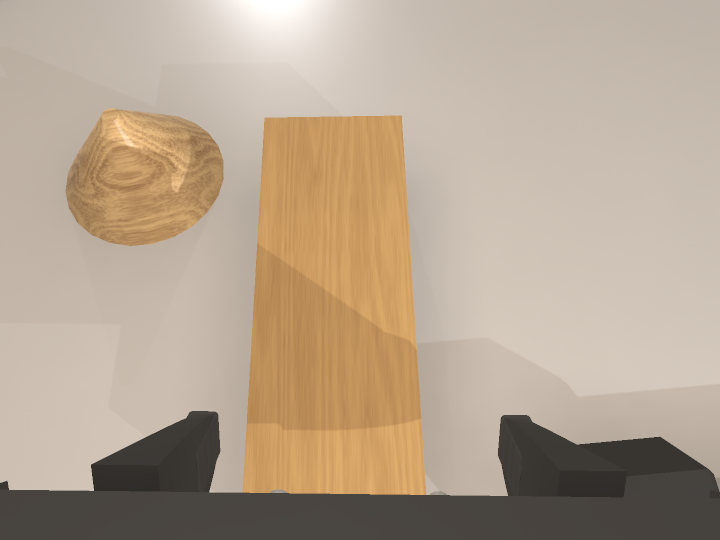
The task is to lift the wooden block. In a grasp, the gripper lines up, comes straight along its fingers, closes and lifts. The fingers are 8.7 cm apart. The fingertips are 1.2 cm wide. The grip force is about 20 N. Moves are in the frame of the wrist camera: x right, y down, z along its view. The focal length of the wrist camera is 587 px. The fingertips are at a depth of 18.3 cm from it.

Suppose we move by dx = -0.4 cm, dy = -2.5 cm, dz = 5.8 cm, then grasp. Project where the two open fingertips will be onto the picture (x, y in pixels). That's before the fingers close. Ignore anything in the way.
(243, 332) and (456, 335)

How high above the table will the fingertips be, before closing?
1.6 cm

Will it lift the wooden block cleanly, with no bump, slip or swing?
Yes

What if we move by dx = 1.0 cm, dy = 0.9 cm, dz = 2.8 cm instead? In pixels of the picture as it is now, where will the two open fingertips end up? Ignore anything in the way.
(266, 436) and (508, 439)

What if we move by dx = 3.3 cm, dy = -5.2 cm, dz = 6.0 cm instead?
(335, 266) and (545, 268)
